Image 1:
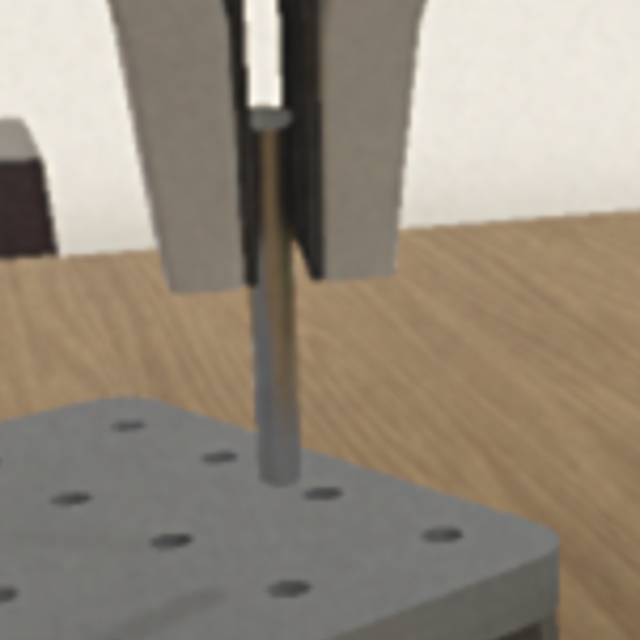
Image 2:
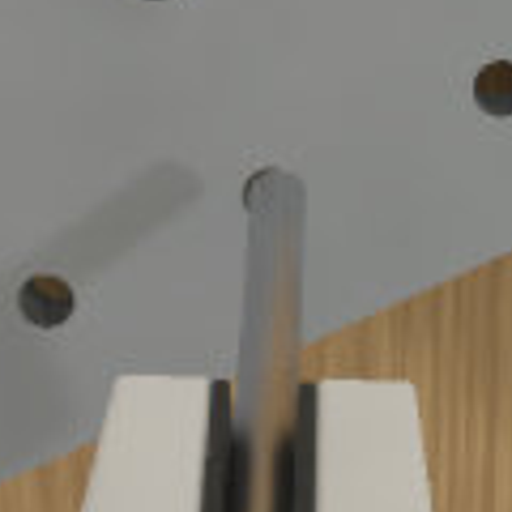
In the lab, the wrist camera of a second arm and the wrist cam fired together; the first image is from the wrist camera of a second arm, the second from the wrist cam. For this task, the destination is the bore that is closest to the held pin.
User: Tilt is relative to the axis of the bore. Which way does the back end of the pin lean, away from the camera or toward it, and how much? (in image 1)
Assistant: Toward the camera, 21 degrees.
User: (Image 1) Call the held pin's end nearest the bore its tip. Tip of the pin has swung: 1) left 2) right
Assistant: 1
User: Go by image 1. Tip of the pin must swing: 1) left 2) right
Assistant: 2
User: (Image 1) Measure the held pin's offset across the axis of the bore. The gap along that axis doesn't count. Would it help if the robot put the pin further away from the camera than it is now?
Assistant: No
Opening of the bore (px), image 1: [287, 589]
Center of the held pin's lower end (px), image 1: [279, 473]
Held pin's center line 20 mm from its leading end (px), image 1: [273, 320]
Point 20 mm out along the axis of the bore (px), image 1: [269, 416]
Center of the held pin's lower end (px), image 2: [278, 192]
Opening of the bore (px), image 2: [270, 196]
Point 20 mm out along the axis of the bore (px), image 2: [262, 269]
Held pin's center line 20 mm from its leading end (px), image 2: [269, 352]
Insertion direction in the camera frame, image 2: [0.00, -0.27, 0.96]
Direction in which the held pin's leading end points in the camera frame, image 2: [0.01, -0.60, 0.80]
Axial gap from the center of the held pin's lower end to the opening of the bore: 12.3 mm
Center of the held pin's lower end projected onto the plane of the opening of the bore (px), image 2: [282, 152]
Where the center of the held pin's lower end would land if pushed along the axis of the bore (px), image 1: [290, 575]
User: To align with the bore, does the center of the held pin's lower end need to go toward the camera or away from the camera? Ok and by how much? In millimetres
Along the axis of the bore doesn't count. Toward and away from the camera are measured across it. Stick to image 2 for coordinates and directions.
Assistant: 4.3 mm away
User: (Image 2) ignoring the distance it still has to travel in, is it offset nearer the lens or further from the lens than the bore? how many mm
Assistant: nearer the lens, 4.3 mm
